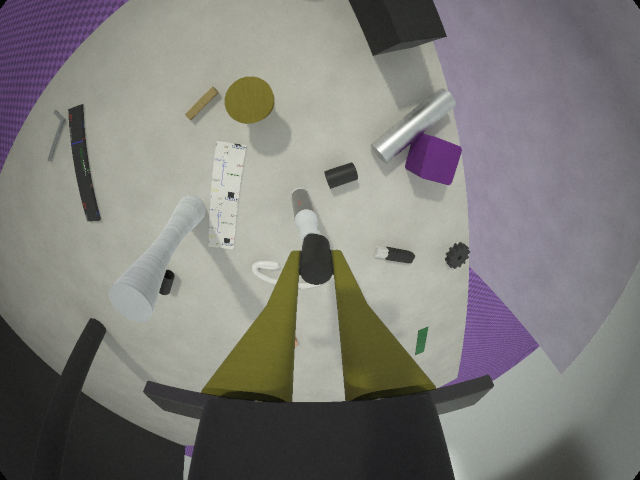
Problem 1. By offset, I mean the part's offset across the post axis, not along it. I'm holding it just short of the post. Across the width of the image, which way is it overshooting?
To the right.
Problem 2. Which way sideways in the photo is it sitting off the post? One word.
right
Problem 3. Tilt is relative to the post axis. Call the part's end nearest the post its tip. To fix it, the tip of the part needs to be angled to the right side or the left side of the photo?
It needs to be angled to the left side.
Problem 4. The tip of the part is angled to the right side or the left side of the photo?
It is angled to the right side.
